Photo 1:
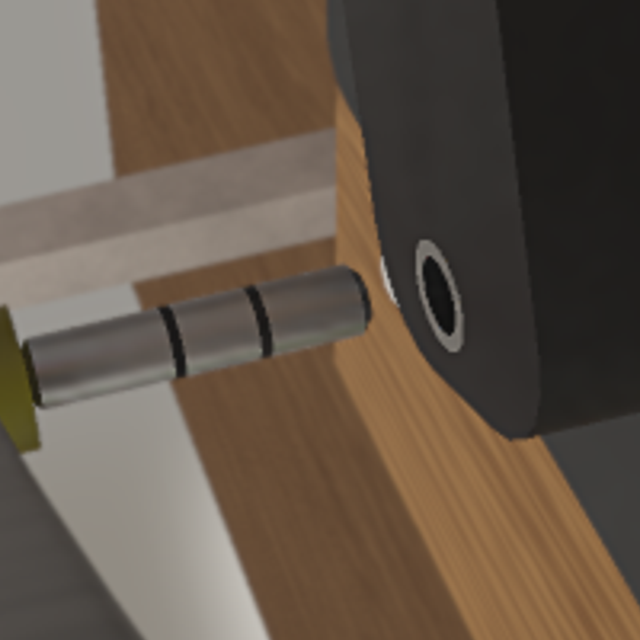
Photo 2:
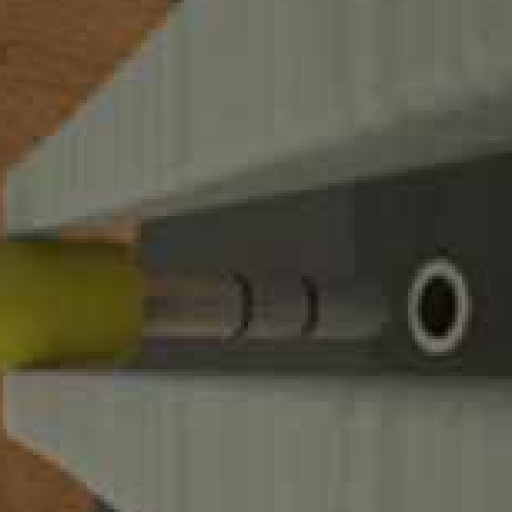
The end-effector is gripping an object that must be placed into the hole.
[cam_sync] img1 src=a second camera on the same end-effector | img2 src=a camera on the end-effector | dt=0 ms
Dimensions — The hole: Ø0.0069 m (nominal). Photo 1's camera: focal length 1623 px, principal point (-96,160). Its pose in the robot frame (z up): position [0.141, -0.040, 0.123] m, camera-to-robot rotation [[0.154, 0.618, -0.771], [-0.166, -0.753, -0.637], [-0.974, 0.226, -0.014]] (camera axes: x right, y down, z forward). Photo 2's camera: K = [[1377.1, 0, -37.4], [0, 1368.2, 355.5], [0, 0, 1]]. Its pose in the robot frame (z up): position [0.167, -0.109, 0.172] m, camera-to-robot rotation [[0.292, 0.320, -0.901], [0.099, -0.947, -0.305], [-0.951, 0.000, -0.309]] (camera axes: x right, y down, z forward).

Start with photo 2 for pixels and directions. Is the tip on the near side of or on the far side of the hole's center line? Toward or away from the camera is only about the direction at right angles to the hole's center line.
far side
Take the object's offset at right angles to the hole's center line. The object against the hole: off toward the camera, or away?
away
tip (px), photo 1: (362,297)
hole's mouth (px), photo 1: (439,295)
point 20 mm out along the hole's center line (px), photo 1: (209,349)
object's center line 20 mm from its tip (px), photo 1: (136,350)
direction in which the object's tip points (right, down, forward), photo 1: [0.97, -0.23, 0.01]
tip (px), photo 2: (376,307)
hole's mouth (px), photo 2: (437,307)
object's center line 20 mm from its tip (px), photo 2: (206,305)
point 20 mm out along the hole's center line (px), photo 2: (270,304)
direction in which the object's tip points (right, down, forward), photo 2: [0.95, 0.00, 0.31]
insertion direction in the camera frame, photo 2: [0.95, 0.00, 0.31]
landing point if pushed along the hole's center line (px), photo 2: (421,308)
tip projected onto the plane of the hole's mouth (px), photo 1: (426,282)
